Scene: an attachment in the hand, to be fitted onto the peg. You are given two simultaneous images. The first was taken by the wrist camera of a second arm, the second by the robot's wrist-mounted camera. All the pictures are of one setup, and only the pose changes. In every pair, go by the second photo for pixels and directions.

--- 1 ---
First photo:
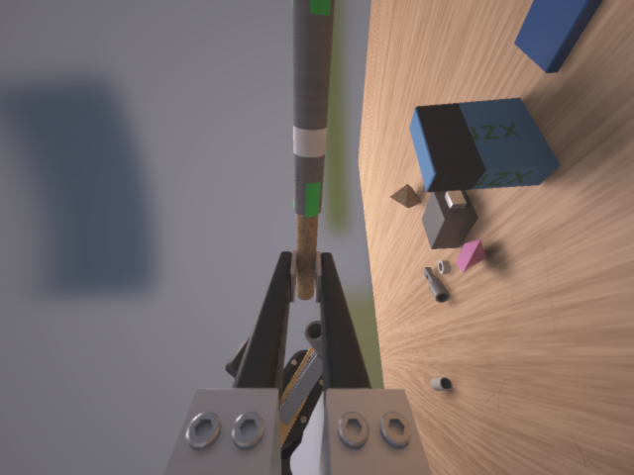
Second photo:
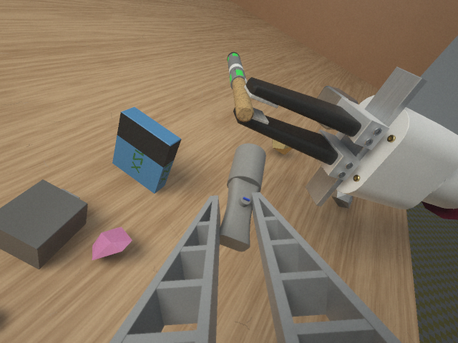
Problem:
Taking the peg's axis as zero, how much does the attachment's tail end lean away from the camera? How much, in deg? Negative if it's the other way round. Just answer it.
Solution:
13

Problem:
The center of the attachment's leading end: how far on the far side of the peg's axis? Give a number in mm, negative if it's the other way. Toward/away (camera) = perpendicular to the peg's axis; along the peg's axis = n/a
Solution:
7.3
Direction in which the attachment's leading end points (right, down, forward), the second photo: [0.20, -0.75, 0.63]
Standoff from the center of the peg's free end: 28.5 mm

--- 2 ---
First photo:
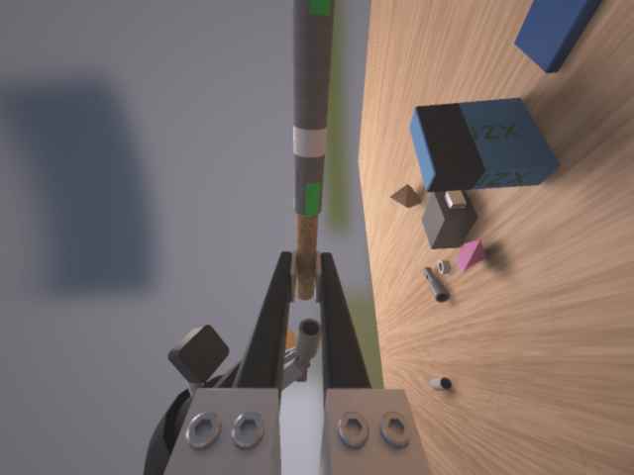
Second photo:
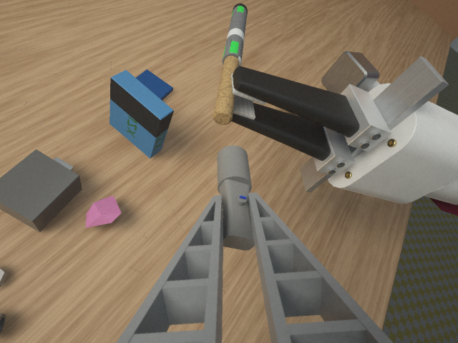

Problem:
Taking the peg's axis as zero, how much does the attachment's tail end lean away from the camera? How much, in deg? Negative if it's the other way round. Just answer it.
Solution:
-5

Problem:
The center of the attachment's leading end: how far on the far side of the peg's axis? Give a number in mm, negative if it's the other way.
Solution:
6.2
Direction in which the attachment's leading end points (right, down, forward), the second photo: [-0.04, -0.72, 0.69]
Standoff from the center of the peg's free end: 18.0 mm

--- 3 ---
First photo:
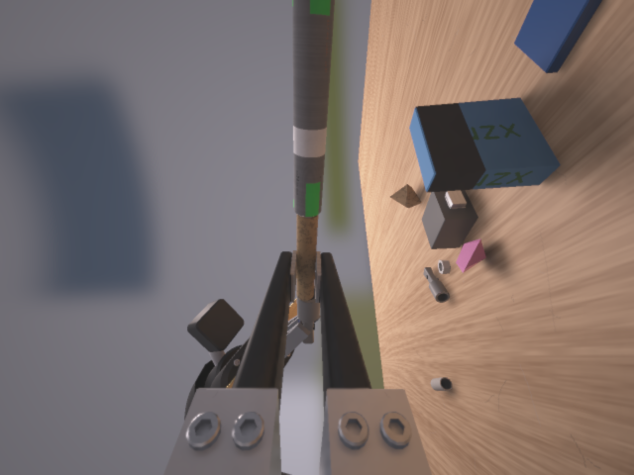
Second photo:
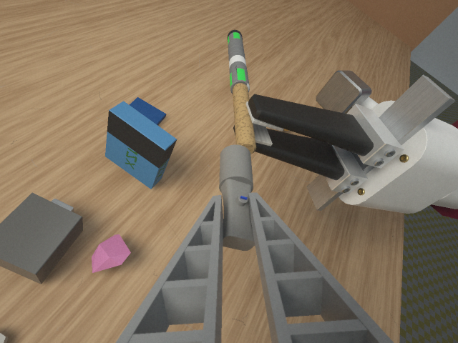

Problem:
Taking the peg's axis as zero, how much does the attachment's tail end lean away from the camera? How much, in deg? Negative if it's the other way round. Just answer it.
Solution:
1

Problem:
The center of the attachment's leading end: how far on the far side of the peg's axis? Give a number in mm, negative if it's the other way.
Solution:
-0.9
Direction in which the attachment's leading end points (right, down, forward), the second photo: [0.00, -0.74, 0.68]
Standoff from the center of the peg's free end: 4.3 mm

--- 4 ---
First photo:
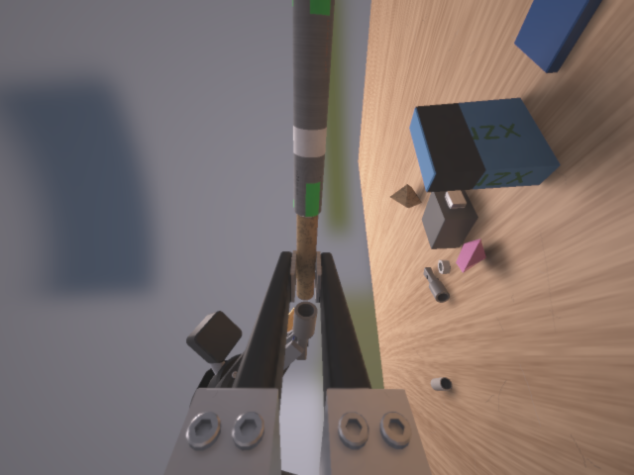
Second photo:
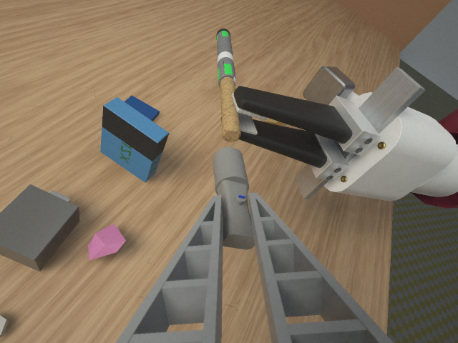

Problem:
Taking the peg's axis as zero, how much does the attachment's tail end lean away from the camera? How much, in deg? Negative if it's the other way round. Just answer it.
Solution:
-2

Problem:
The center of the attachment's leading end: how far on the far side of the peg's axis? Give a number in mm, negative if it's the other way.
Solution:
-0.6
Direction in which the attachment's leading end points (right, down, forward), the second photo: [-0.11, -0.69, 0.71]
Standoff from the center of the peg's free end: 16.6 mm

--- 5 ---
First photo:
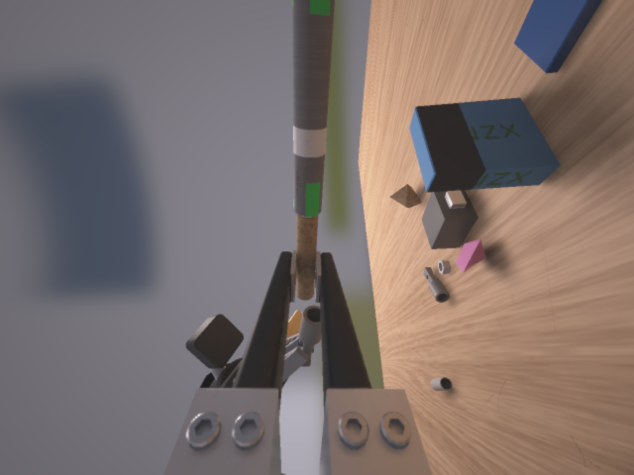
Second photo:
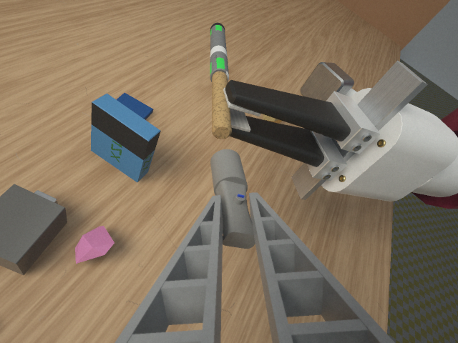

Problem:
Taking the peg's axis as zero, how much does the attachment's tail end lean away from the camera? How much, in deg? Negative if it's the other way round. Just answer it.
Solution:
-5

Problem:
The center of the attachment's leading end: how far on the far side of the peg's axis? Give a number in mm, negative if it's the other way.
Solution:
7.1
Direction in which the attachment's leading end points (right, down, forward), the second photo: [-0.13, -0.65, 0.75]
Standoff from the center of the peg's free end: 12.0 mm
